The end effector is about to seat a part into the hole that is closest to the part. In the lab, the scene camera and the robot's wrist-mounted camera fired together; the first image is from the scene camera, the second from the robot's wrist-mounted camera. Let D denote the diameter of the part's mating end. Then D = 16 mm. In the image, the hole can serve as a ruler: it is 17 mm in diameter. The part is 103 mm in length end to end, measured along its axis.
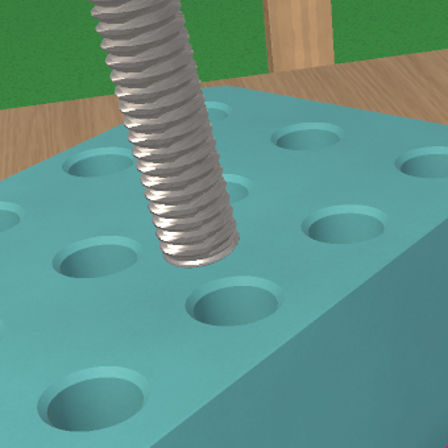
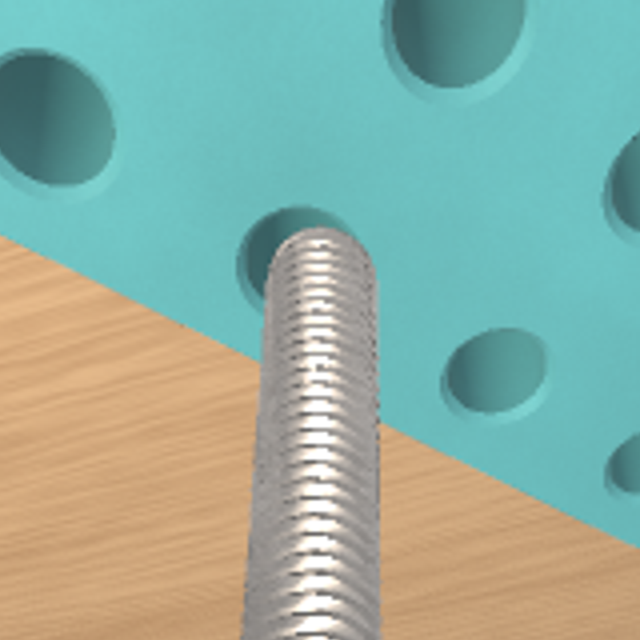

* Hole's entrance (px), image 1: (234, 300)
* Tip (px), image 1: (201, 248)
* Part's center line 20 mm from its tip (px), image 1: (176, 157)
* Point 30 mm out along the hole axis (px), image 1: (218, 160)
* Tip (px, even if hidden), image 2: (322, 279)
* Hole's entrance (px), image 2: (301, 270)
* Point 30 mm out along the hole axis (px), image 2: (309, 413)
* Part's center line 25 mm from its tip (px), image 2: (319, 388)
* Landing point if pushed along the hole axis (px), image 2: (319, 232)
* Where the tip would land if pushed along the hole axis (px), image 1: (207, 293)

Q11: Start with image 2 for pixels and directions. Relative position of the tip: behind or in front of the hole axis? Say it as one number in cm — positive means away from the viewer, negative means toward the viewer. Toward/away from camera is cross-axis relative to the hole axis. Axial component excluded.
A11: -0.58

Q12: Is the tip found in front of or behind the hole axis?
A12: In front

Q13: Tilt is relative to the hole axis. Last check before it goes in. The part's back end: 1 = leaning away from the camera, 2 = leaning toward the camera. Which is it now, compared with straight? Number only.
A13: 2

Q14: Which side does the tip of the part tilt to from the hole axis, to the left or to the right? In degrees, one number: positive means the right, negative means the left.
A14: 3

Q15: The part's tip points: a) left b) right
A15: b

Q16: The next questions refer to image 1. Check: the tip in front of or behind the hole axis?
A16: Behind

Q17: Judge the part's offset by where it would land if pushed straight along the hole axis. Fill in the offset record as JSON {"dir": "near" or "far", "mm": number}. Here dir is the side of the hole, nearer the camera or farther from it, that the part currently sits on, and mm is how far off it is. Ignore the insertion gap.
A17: {"dir": "far", "mm": 3.9}
